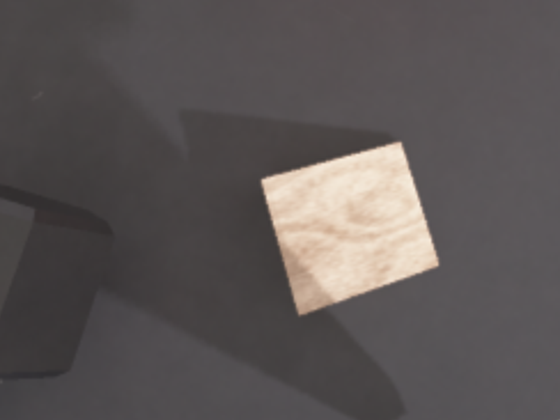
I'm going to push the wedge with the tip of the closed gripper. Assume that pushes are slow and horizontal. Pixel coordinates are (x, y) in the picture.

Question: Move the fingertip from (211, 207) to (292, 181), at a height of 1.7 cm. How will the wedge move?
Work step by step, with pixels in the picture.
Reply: In the picture, it goes mostly right.
The center of mass is at (334, 228).
The push's line passes above the center of mass.
Pushing right, above the center of mass, turns it clockwise.
Answer: It slides, and turns clockwise by about 25° (seen from above).
